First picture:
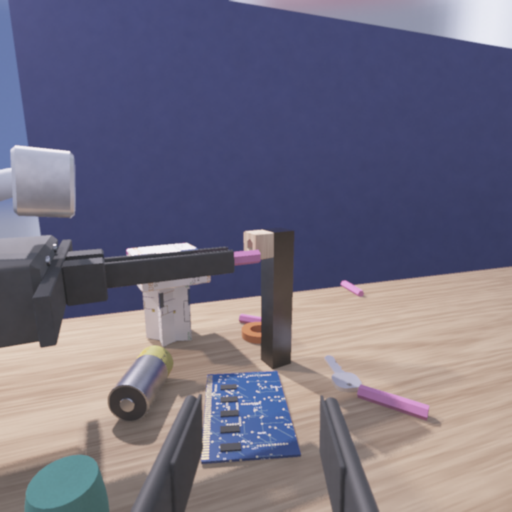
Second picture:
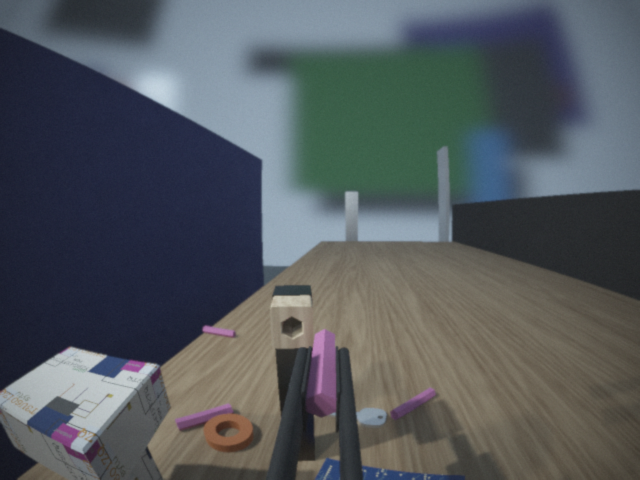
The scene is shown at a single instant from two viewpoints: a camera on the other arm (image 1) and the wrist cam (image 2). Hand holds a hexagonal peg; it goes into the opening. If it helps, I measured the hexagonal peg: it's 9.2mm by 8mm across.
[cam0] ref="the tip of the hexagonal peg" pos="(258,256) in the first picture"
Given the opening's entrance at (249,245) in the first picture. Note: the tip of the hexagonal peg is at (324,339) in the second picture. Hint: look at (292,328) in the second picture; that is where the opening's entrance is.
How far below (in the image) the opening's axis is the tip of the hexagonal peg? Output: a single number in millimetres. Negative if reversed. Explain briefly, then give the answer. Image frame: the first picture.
Tip at (258,256), opening at (249,245)
Gap along the axis ≈ 0.6 mm
Pushed straight in, it lands at (259,256)
Its miss has a component of 11.5 px toward the bottom of the picture
Scale that way ≈ 1.42 px/mm
Offset = 11.5 / 1.42 = 8.1 mm
=> 8.1
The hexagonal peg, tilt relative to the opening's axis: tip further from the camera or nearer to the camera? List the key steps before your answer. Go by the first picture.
If it were straight, the hexagonal peg would be seen about 60° from end-on
It's seen about 66° from end-on
Its tail end leans 66 - 60 = 6° further from the camera, so its tip points nearer to the camera
=> Nearer
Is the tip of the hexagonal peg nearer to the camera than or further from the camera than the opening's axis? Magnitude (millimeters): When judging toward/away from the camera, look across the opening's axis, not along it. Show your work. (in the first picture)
The first picture: tip at (258,256), opening at (249,245)
The second picture: tip at (324,339), opening at (292,328)
Let g be the gap along the axis, d the offset away from the first picture's camera, and s the offset downward in the first picture
s ≈ 8.1 mm
In the first picture it looks -5.1 mm out along the axis: 0.88 g + 0.48 d - 0.01 s = -5.1
In the second picture it looks 13.5 mm across the axis (right is positive): -0.95 d + 0.32 s = 13.5
Solving: g = 0.6 mm, d = -11.5 mm
=> Nearer, 11.5 mm
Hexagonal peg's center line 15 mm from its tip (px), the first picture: (238,258)
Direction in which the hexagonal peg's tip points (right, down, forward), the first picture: [0.91, -0.10, 0.40]
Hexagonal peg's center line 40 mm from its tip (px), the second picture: (321,399)
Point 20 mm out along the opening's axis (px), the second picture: (290,350)
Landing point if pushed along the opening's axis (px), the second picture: (324,338)
